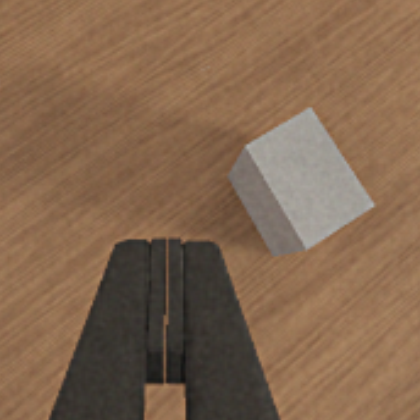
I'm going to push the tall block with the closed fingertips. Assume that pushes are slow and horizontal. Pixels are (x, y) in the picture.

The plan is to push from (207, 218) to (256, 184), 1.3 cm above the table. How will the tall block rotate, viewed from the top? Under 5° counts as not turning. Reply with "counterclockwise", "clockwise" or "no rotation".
clockwise
